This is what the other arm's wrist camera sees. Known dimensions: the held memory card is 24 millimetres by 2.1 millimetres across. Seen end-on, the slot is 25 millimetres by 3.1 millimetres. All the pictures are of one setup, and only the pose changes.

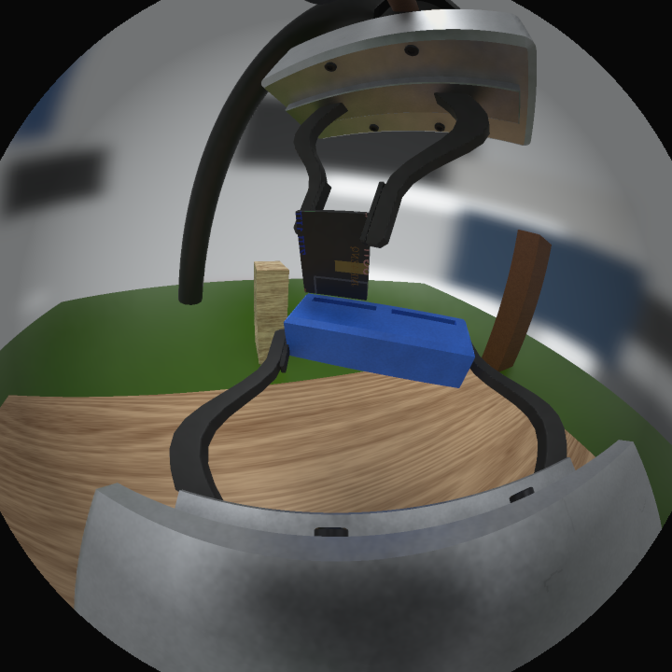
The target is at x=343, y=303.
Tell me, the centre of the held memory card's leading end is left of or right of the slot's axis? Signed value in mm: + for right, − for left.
-3.3
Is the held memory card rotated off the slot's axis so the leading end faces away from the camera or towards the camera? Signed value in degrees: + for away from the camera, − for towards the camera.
7
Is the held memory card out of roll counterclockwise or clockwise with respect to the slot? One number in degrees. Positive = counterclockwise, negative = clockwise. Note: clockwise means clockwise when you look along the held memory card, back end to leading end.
1
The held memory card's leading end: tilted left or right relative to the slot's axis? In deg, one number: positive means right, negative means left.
2
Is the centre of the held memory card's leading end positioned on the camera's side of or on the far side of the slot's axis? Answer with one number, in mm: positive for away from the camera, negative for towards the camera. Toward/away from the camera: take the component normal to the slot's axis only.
0.9
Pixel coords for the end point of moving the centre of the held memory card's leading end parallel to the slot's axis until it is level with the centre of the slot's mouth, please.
x=335, y=302

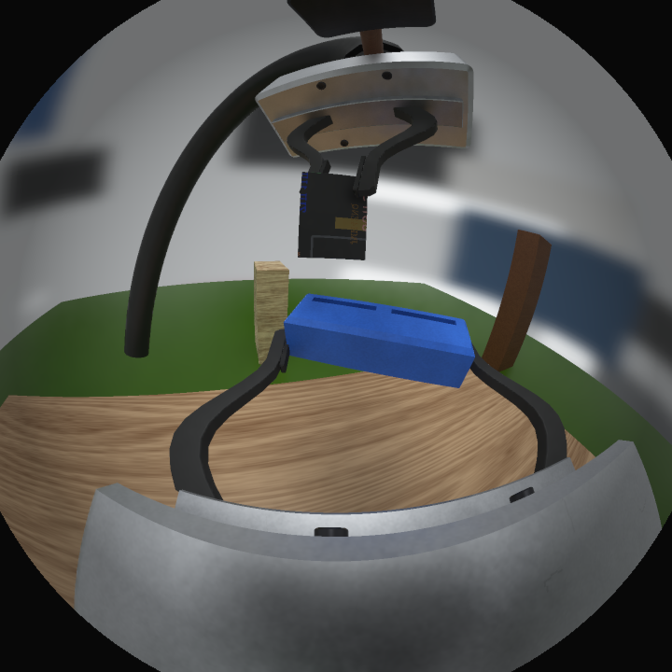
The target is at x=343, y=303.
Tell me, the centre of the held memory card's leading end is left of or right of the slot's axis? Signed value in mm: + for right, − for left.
-4.6
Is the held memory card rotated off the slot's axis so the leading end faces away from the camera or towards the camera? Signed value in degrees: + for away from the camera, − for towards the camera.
-21
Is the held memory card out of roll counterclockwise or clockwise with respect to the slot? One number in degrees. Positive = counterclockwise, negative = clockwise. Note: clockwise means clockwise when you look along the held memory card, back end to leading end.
26
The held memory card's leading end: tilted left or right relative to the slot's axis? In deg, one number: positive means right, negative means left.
-2
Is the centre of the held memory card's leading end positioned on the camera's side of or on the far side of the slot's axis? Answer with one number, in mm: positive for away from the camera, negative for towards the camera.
2.4
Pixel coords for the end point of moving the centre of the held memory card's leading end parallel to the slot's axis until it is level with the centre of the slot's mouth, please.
x=331, y=300

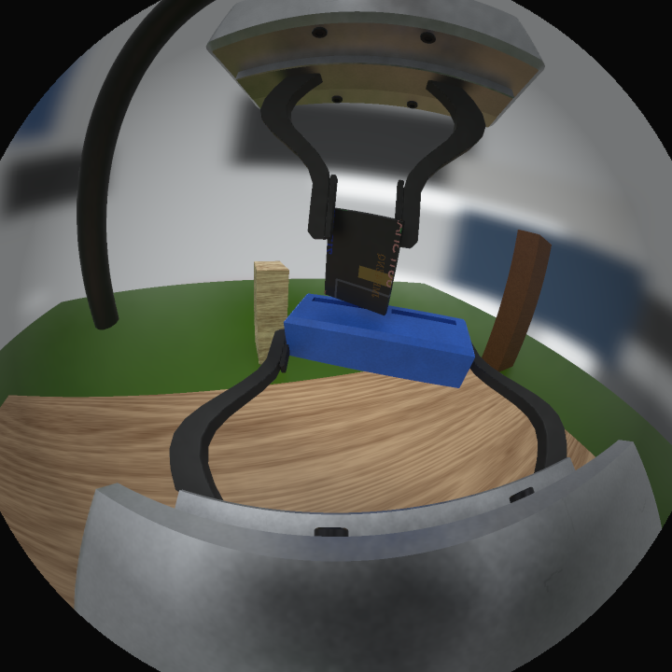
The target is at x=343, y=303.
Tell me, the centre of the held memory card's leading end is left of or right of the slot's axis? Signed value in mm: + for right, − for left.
3.9
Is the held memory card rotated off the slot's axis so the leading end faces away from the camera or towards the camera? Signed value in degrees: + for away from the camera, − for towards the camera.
1
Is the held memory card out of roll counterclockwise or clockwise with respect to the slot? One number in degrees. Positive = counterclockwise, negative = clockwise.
-14
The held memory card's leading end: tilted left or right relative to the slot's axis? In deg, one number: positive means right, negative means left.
-4
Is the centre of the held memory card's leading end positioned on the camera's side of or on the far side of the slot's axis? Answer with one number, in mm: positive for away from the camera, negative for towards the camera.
-4.9
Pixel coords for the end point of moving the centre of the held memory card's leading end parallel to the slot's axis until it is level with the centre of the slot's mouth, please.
x=353, y=310

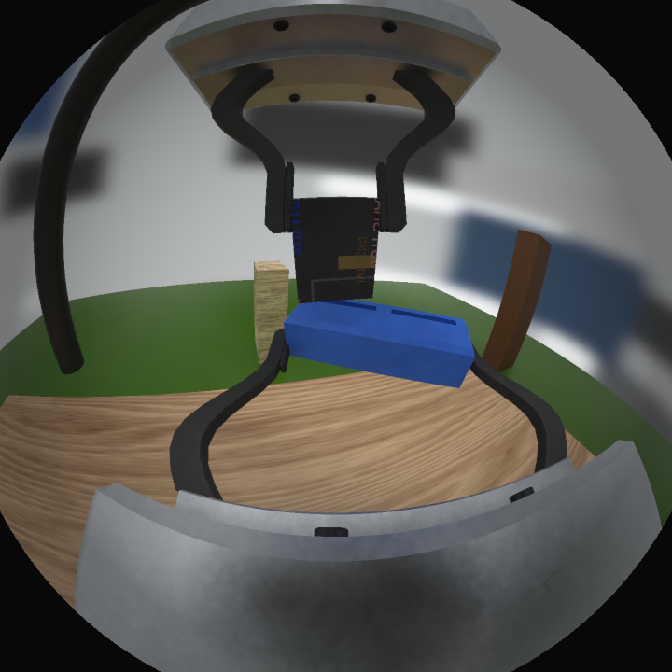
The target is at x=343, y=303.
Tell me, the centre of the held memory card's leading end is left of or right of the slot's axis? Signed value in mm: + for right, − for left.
-2.8
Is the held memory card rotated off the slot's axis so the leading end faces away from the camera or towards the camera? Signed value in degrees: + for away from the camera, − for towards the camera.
1
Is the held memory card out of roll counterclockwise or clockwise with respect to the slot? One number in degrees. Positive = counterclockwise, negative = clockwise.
25
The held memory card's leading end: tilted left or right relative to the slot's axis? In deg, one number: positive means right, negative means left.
0
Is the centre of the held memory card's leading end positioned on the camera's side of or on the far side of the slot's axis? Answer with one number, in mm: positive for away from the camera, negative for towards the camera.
-11.5
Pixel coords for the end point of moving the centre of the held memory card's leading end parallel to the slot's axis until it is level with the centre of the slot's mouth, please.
x=335, y=319

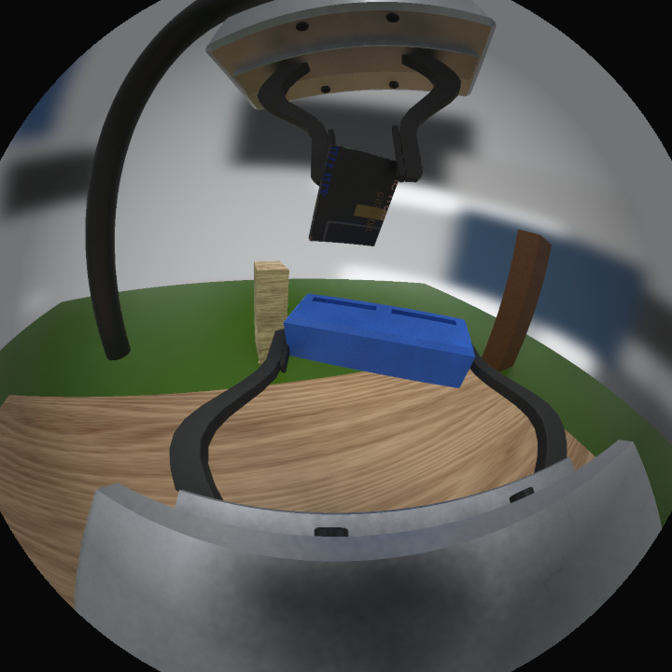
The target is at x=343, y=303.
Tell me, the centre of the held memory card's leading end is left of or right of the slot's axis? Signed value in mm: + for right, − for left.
-0.9
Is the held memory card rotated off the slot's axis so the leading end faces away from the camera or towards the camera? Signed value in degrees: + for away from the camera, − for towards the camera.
11
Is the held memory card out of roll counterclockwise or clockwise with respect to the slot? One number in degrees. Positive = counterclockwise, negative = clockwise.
34
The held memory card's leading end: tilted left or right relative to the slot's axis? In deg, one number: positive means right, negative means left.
-13
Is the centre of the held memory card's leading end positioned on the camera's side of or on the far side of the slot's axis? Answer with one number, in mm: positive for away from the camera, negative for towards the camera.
2.8
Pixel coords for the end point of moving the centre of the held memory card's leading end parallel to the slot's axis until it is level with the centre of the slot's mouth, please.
x=341, y=299

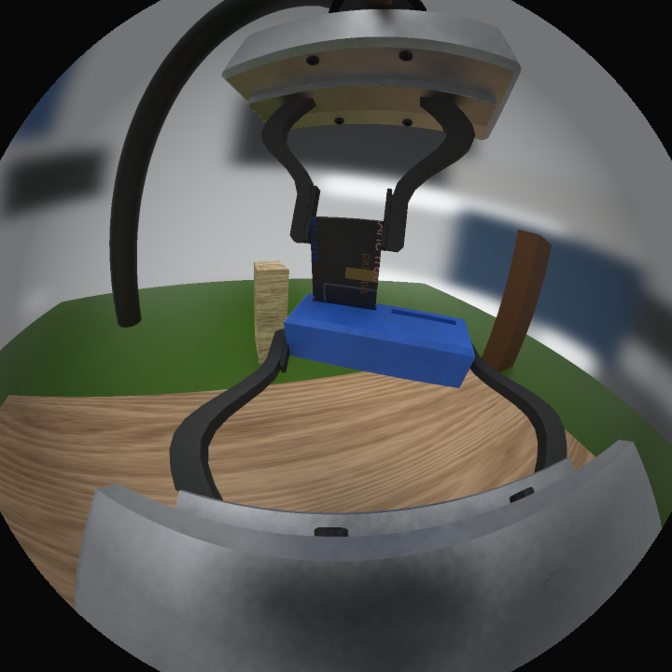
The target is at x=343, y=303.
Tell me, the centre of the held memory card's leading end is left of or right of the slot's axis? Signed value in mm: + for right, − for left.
0.0
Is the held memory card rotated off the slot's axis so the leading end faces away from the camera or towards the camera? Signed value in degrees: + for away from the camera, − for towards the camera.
0
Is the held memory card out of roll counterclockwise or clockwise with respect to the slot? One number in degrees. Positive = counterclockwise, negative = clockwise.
0
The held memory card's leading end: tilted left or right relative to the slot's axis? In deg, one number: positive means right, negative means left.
0
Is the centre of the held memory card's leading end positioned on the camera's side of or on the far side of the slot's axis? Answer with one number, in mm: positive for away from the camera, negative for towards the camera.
0.0
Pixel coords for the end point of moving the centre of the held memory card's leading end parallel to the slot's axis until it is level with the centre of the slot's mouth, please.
x=343, y=303

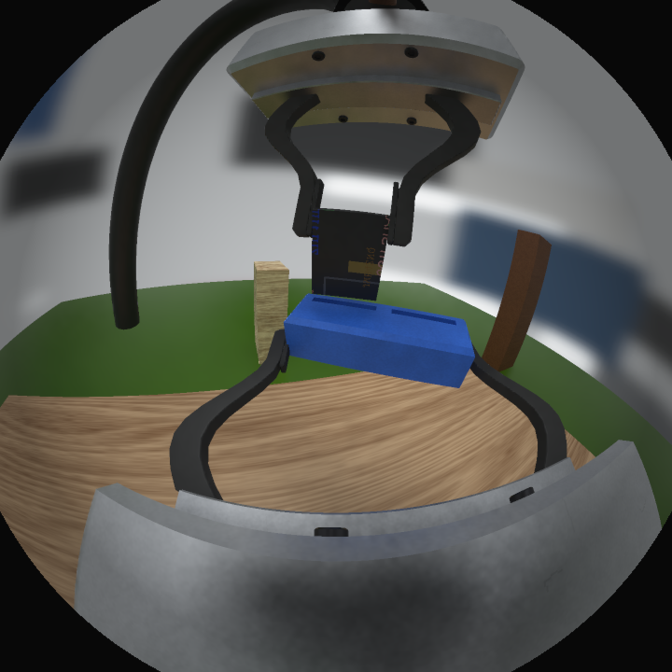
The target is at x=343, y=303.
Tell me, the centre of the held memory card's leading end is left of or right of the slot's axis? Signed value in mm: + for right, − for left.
0.0
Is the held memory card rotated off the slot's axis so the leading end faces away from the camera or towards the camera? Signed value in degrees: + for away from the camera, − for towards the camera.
6
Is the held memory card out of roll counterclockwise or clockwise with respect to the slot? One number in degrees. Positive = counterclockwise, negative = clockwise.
10
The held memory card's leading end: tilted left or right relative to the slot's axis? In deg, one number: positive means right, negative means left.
-3
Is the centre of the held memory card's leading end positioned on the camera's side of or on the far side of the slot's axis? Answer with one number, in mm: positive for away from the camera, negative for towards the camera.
0.1
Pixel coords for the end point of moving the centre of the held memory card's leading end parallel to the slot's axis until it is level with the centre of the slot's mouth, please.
x=343, y=303

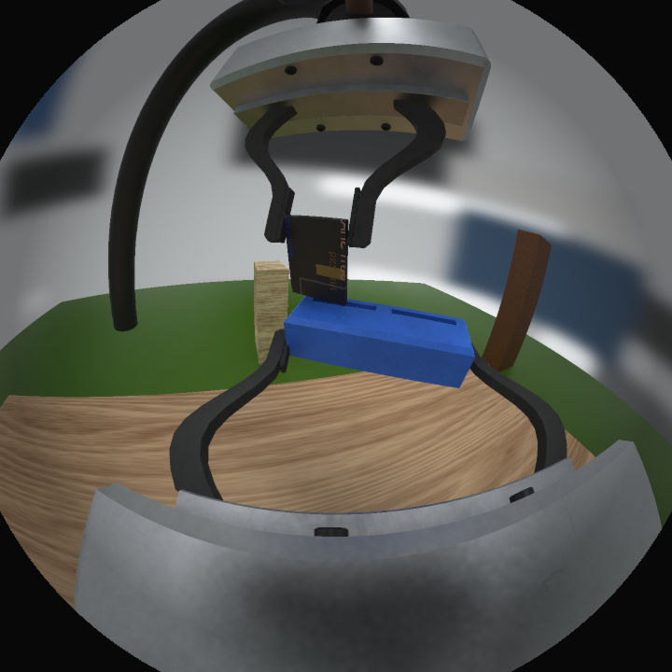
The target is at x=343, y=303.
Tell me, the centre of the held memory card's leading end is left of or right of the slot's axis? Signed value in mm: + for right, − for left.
-9.9
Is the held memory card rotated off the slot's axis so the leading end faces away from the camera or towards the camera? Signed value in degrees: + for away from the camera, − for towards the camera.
3
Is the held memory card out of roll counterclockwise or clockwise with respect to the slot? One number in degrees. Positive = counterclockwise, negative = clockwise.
-12
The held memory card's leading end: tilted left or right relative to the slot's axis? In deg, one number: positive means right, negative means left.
1
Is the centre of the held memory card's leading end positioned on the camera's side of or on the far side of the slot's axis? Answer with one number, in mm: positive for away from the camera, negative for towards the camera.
4.0
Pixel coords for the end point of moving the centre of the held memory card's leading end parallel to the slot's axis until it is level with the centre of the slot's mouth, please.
x=318, y=298
